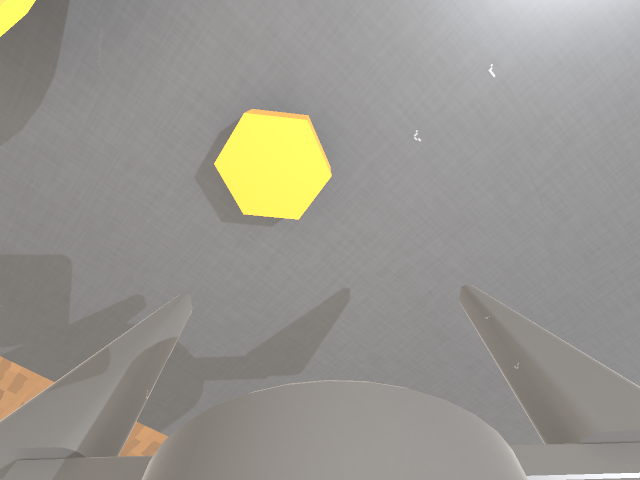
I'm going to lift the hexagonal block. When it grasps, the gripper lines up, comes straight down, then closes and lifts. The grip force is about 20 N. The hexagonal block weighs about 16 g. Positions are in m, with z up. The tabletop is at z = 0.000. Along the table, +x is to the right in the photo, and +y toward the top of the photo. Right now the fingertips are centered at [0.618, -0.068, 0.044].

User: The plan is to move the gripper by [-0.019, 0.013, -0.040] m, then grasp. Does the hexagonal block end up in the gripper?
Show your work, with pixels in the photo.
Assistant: Open fingertips: [172, 219] and [385, 212]
Their height above the table: 0.004 m
Way in: clear.
The fingers overlap it by 0.011 m from their tips.
They only catch its edge, so the first finger pushes it aside.
Answer: No.
